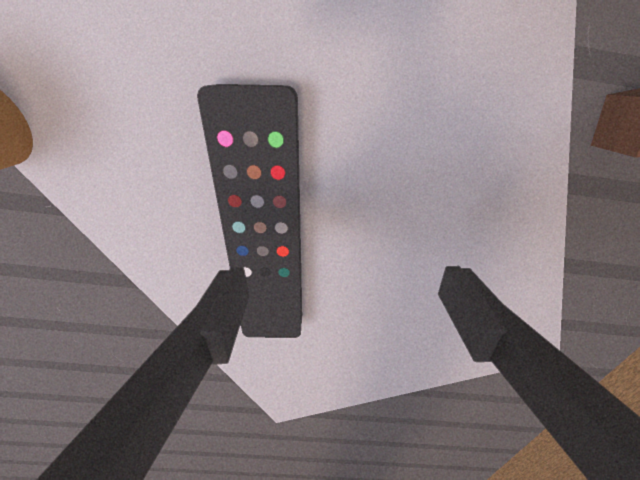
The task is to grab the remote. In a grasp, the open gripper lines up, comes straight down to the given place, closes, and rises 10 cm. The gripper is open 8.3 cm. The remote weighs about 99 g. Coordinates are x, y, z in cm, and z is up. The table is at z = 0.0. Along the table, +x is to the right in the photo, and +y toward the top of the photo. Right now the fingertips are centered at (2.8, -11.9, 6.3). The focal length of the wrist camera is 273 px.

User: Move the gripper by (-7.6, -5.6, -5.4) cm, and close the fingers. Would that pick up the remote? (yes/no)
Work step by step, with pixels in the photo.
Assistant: Open fingertips: (167, 294) and (285, 293)
Their height above the table: 0.9 cm
Way in: a finger hits the remote at (293, 308).
Answer: no

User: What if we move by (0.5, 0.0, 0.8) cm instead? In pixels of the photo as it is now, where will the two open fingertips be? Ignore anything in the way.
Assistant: (256, 294) and (461, 292)

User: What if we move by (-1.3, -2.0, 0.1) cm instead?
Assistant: (224, 316) and (403, 314)

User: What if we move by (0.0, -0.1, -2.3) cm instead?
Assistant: (257, 253) and (422, 252)

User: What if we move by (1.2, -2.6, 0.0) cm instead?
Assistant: (280, 323) and (454, 322)
